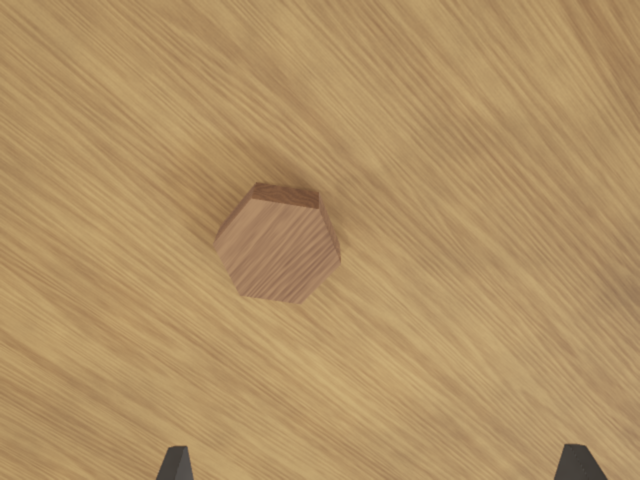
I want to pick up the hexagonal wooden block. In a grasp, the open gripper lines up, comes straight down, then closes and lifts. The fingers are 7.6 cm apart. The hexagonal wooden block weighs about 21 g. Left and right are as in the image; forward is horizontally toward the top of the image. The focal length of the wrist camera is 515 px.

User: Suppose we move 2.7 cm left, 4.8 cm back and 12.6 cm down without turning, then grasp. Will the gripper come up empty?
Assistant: Yes

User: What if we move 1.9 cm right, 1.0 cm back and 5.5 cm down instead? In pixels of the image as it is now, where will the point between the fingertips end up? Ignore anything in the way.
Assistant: [416, 335]

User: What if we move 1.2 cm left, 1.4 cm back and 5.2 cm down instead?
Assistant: [319, 351]
